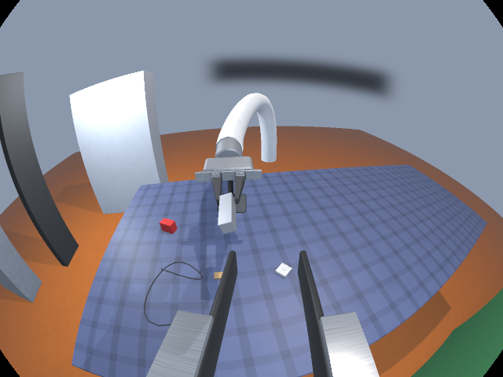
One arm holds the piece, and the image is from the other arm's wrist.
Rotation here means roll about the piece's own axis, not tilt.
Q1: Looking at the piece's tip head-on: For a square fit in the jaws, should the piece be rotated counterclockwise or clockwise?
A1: Clockwise
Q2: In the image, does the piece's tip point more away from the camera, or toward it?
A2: Toward
